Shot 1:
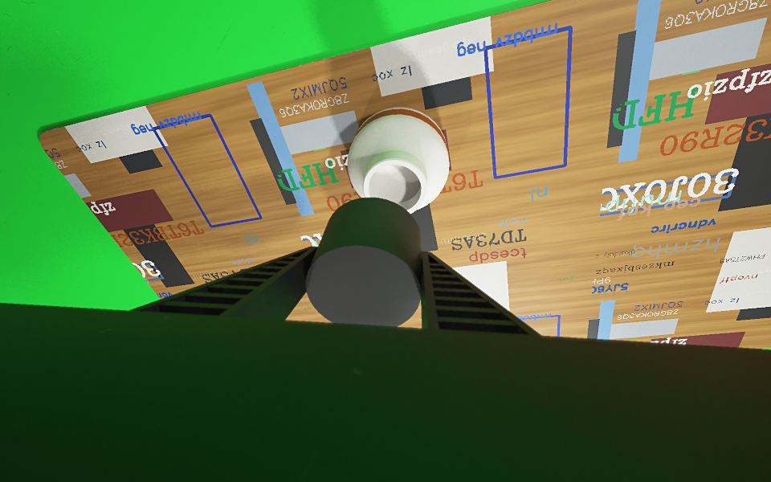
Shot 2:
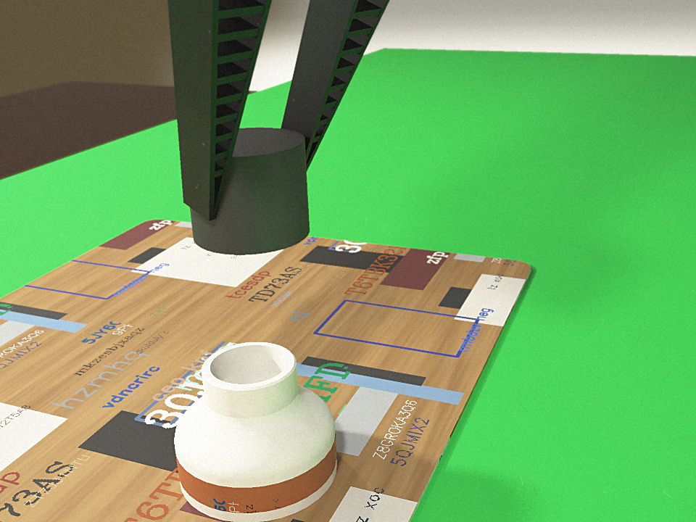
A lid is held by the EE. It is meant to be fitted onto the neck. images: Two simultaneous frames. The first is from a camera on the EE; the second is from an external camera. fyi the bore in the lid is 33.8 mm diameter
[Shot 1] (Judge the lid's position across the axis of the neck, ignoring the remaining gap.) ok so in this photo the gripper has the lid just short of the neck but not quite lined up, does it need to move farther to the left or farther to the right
farther to the right
